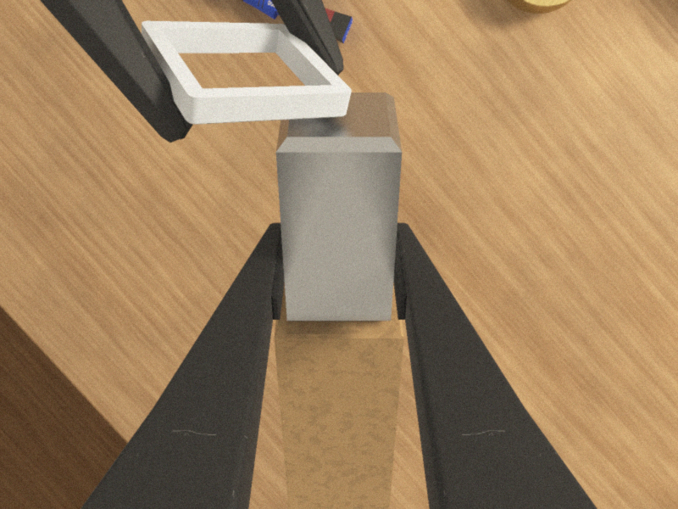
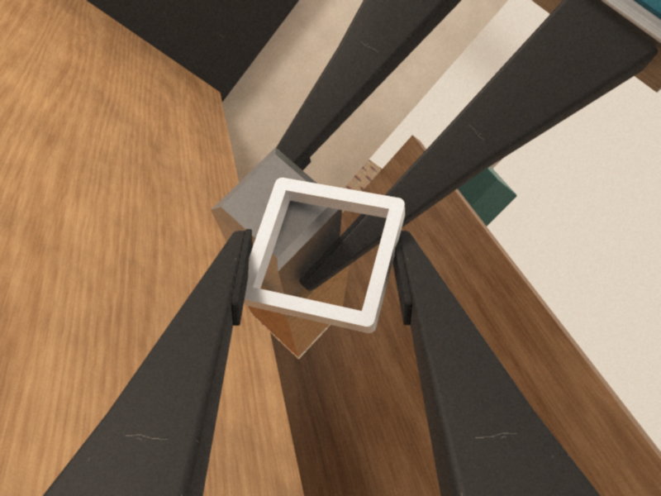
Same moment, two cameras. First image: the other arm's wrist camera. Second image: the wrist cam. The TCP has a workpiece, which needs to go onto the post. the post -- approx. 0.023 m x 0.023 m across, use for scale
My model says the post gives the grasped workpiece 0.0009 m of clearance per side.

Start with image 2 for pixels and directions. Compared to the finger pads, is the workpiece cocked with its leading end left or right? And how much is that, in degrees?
right, 9 degrees

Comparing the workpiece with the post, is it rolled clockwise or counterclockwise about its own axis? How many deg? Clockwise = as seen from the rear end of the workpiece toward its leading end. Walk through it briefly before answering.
Across its leading end, its midline runs from (262, 243) to (391, 269)
Matched to the post, that would run from (278, 218) to (375, 297)
So it's rolled about 28° counterclockwise
=> counterclockwise, 28 degrees

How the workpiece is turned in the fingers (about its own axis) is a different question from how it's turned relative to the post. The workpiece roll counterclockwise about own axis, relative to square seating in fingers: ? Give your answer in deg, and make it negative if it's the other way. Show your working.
Across its leading end, its midline runs from (262, 243) to (391, 269)
Square in the fingers, that would run from (259, 260) to (392, 252)
So it's rolled about 16° clockwise
=> -16

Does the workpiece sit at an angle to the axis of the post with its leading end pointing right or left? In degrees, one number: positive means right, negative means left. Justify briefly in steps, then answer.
Leading end at (325, 256)
10 mm back along its center line: (318, 238)
If it were straight, that would be at (325, 244)
The difference has a component of 6.2 px left
At about 4.64 px/mm, that's 6.2 / 4.64 = 1.3 mm
Its rear end leans asin(1.3 / 10) = 7° that way, so its leading end points right
=> +7

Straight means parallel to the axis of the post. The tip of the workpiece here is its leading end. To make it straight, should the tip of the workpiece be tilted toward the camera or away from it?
The tip should be tilted 9° away from the camera.

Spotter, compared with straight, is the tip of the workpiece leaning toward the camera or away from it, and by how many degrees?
Toward the camera, 9°

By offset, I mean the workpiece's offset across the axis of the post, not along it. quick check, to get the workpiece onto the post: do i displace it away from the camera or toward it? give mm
away from the camera, 15.9 mm

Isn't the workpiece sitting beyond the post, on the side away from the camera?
No

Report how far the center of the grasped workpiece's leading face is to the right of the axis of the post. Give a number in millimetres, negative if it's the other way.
+10.2

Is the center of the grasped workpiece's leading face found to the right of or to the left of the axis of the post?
right
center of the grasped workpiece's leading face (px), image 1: (241, 80)
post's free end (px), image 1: (339, 113)
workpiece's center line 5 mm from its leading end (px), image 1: (244, 56)
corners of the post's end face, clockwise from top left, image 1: (292, 92), (385, 92), (390, 137), (287, 137)
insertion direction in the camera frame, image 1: [0.00, 0.78, 0.62]
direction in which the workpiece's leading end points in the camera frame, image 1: [-0.21, 0.77, 0.61]
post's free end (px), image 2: (276, 204)
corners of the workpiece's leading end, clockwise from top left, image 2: (281, 187), (406, 209), (374, 335), (241, 304)
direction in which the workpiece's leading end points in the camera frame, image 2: [0.14, 0.41, 0.90]
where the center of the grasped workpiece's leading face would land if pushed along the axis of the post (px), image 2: (325, 262)
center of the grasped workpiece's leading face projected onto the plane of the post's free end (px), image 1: (244, 107)
